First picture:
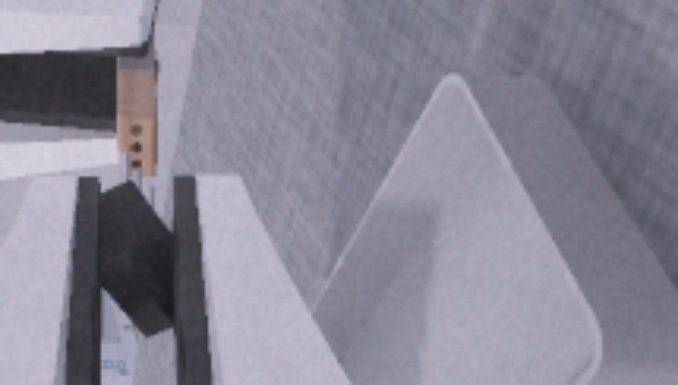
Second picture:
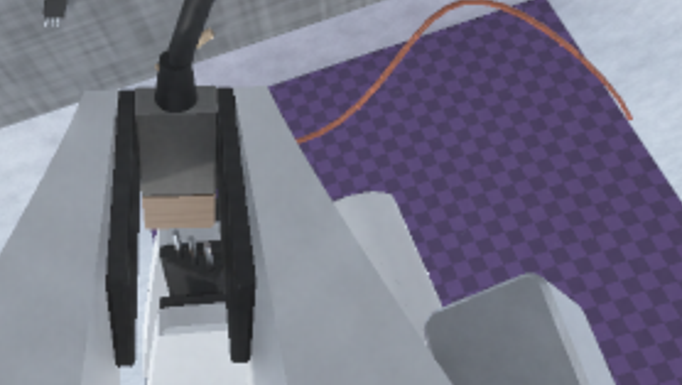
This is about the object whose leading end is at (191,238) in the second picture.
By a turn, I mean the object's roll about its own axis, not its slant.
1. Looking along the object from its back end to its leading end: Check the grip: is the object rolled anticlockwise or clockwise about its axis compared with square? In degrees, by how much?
30 deg anticlockwise
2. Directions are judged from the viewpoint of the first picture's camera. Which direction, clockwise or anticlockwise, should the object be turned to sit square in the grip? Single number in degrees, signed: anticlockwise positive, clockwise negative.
-30
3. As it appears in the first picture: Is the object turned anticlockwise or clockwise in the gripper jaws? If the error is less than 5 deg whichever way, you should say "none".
Anticlockwise
